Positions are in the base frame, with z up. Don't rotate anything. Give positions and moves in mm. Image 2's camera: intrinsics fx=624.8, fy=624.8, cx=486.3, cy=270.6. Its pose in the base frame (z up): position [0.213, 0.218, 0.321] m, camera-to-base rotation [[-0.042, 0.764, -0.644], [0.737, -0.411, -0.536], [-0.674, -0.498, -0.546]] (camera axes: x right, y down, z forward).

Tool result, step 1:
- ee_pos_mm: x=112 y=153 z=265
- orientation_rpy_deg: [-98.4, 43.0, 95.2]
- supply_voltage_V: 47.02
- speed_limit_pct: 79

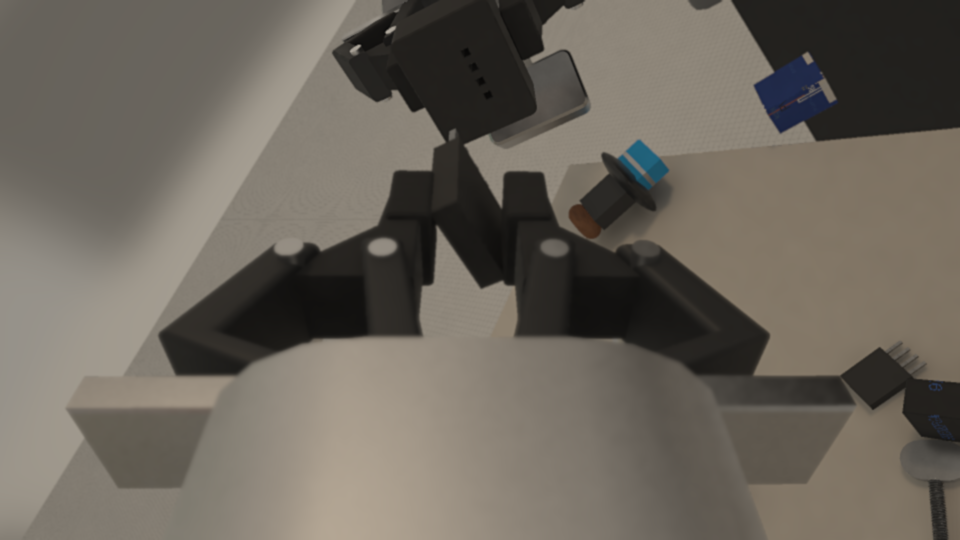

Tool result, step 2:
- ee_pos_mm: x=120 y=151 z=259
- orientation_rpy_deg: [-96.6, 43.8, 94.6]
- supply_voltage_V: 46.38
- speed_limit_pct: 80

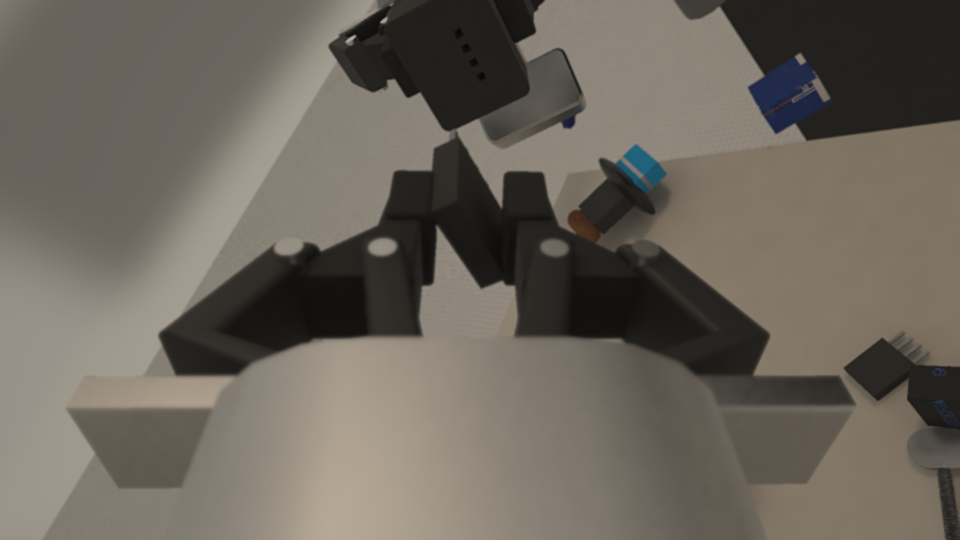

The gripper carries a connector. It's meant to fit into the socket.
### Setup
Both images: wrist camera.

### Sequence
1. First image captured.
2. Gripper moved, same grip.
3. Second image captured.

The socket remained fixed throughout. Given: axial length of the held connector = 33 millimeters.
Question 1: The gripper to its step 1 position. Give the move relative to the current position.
x=-8 y=2 z=6

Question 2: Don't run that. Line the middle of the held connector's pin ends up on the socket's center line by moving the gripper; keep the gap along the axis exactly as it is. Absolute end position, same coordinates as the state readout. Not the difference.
x=120 y=151 z=259

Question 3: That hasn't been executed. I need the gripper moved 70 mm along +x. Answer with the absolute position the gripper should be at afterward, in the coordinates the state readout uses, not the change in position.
x=190 y=151 z=259
